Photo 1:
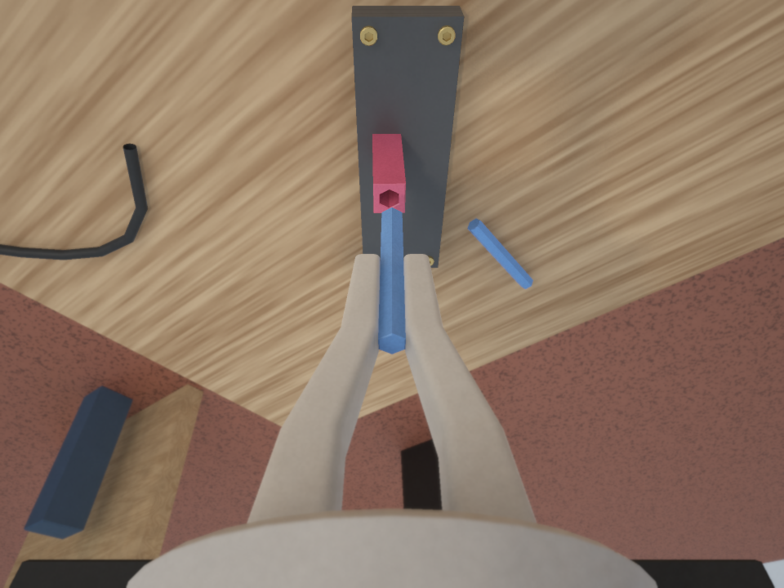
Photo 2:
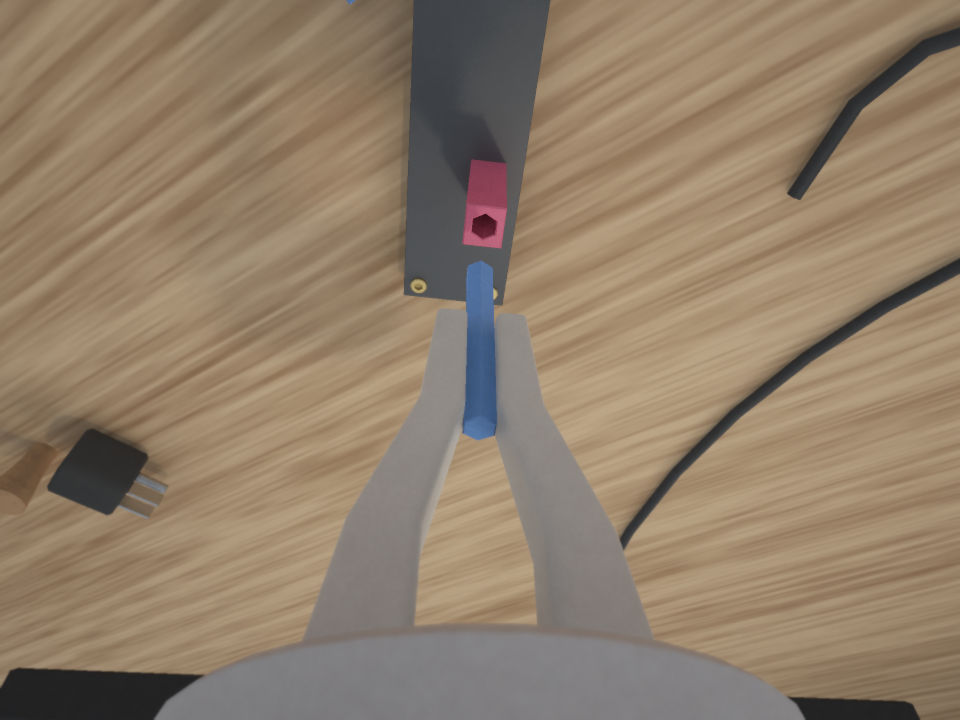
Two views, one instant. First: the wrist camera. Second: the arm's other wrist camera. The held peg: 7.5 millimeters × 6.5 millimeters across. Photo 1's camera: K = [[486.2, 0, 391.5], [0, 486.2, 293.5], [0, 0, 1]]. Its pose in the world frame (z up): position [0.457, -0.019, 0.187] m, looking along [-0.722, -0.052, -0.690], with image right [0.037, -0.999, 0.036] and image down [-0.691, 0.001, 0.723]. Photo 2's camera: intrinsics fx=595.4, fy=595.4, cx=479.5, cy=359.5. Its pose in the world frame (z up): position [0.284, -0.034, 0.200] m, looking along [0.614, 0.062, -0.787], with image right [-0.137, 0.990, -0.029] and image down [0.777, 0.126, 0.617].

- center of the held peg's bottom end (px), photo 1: (391, 216)
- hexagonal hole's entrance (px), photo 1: (389, 199)
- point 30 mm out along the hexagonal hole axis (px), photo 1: (392, 257)
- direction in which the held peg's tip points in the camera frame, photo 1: [0.00, -0.67, 0.74]
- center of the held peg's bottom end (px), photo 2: (479, 271)
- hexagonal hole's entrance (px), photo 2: (484, 227)
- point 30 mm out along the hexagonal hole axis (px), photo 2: (481, 282)
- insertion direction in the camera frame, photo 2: [0.03, -0.62, 0.79]
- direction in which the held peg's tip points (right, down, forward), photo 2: [0.00, -0.67, 0.74]
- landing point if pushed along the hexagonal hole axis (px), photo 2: (481, 242)
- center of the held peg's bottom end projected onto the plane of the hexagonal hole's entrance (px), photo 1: (390, 187)
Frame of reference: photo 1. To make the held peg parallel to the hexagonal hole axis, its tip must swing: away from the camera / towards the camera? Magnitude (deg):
4 degrees towards
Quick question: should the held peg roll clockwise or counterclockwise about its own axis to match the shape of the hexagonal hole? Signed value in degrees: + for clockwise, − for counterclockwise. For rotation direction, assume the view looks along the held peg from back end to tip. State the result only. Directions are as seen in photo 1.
0
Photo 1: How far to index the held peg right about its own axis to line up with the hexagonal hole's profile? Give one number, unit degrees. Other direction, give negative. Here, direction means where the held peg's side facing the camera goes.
0
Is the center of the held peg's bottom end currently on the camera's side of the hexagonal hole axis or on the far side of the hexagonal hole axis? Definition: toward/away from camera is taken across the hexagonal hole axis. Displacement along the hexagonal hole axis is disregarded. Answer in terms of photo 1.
camera's side
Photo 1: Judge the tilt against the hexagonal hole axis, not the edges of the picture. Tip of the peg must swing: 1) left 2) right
1
